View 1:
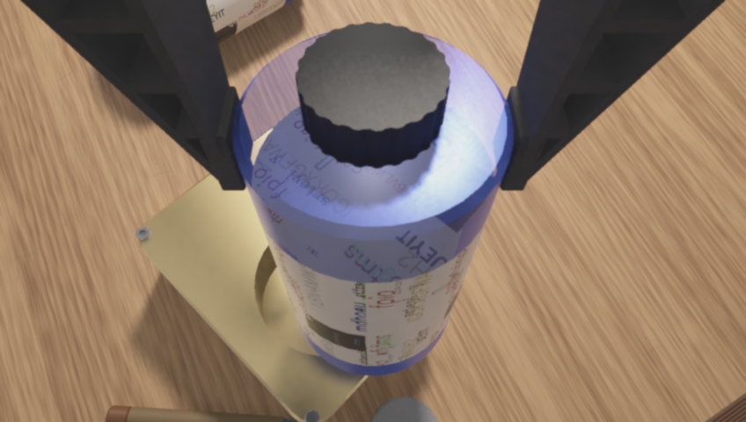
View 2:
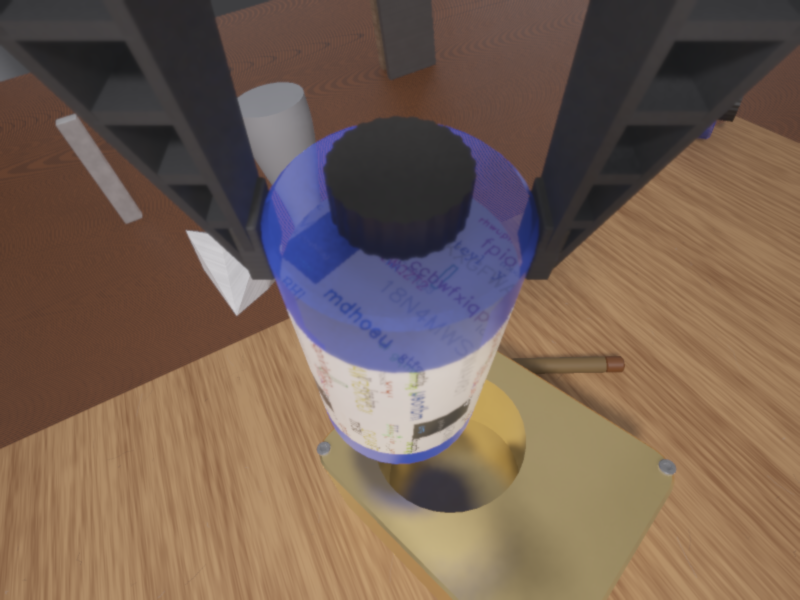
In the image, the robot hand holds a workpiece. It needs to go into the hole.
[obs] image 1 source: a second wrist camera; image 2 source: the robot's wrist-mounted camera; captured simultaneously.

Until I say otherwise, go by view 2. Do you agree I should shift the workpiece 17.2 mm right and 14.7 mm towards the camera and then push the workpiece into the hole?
Not yet. Swing the workpiece's tail end 6 degrees left and 11 degrees away from the camera, pivoting on its leading end. Then make that move, and slide it straight in.
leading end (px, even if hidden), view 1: [373, 299]
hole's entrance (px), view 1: [327, 282]
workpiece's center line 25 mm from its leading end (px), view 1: [373, 274]
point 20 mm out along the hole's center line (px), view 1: [329, 271]
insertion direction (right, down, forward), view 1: [-0.13, 0.38, 0.92]
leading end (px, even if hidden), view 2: [399, 388]
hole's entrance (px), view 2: [448, 434]
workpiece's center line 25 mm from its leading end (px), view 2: [399, 364]
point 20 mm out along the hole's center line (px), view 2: [445, 412]
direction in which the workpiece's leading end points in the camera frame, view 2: [0.00, 0.53, 0.85]
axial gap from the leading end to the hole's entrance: 21.8 mm
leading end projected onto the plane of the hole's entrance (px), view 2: [406, 412]
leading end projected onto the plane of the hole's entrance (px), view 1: [366, 309]
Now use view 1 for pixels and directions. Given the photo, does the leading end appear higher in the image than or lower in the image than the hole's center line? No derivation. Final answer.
lower
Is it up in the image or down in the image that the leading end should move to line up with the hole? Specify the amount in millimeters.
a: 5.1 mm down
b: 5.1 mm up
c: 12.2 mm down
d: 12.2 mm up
d
